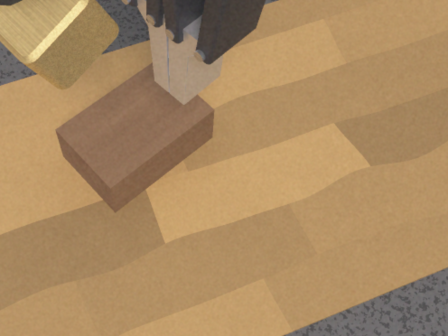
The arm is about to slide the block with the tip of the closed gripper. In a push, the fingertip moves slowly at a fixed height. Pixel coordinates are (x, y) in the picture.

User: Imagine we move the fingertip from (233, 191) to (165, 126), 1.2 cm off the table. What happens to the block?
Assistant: It slides, and turns counterclockwise by about 25° (seen from above).
